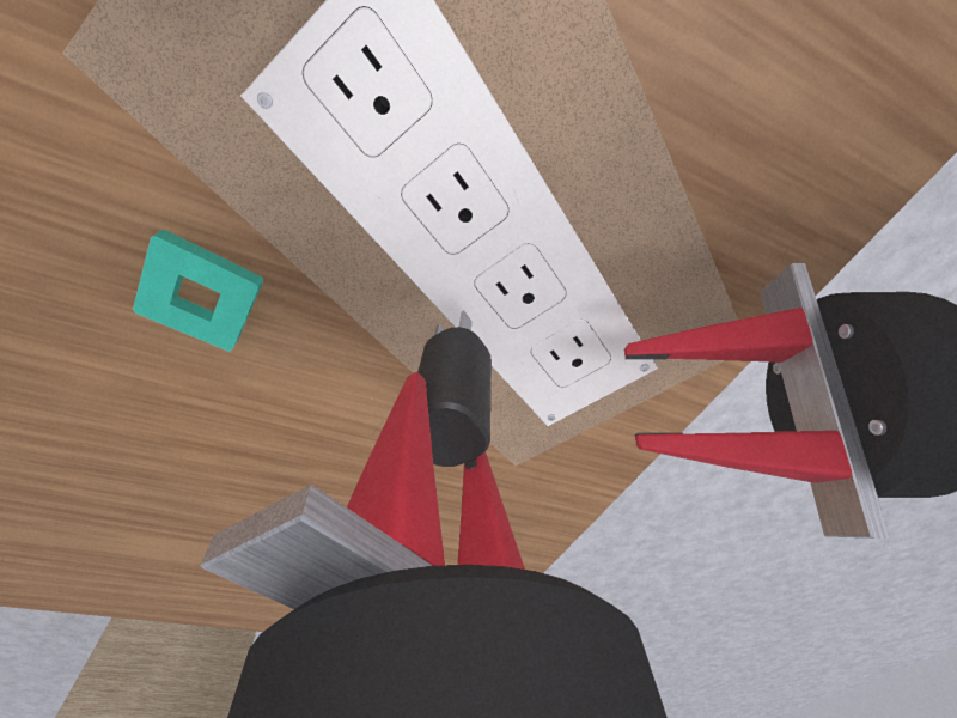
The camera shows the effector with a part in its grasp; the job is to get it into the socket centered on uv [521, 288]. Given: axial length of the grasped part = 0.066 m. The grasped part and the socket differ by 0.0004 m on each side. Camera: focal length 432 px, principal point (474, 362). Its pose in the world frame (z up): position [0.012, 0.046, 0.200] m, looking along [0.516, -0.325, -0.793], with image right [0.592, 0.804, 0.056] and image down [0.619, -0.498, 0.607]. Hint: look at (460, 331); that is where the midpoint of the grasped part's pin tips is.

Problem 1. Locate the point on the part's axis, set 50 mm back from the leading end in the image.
(450, 405)
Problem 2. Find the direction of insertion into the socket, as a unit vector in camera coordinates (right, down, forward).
[-0.06, -0.61, 0.79]
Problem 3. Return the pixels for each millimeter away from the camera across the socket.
2.1
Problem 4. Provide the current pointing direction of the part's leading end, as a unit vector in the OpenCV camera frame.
[0.04, -0.56, 0.83]
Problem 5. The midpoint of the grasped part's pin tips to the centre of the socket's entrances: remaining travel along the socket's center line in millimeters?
8.1 mm
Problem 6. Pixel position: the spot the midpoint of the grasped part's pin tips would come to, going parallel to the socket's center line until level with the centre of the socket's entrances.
(460, 321)
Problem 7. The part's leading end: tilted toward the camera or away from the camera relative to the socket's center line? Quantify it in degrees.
away, 4.2°
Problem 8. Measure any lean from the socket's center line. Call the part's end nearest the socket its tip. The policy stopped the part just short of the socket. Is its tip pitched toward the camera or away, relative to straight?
Its tip is pitched away from the camera.
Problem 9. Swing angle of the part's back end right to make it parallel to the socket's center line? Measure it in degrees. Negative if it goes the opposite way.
+5.0
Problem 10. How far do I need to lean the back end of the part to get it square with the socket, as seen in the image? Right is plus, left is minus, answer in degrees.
5.0°
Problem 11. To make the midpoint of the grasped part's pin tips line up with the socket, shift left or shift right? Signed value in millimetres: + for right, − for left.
+28.6
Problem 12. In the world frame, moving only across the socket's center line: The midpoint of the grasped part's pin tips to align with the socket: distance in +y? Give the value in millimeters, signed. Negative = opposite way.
+30.6
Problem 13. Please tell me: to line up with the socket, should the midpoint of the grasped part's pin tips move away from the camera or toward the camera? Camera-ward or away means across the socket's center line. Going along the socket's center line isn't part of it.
toward
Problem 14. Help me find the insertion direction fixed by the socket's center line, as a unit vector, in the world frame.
[0.00, 0.00, -1.00]
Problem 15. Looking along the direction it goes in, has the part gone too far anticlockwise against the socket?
No
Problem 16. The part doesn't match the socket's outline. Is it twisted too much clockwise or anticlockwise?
clockwise
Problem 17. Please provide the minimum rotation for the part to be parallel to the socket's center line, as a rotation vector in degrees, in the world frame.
[-3, 6, 0]
